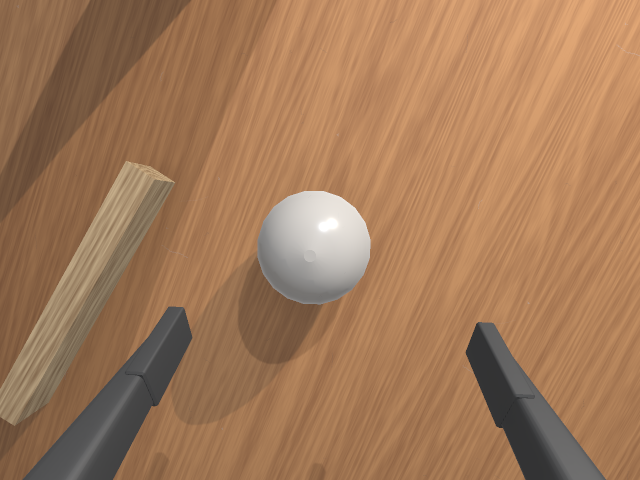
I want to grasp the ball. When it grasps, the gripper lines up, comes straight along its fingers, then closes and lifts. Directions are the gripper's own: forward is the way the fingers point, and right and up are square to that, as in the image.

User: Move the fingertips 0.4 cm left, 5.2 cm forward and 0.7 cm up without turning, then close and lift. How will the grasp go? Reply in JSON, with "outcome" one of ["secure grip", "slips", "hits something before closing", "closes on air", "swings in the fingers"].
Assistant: {"outcome": "closes on air"}

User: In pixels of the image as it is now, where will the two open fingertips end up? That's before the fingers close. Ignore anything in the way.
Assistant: (223, 228) and (422, 236)

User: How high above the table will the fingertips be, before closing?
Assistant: 6.8 cm

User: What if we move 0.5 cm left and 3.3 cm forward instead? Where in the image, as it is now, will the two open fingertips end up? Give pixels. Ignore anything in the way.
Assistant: (210, 262) and (428, 272)

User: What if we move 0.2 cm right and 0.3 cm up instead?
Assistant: (192, 315) and (478, 330)

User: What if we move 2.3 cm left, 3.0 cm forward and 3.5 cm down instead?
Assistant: (182, 327) and (375, 337)

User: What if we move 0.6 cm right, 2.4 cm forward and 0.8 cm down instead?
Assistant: (231, 293) and (458, 304)
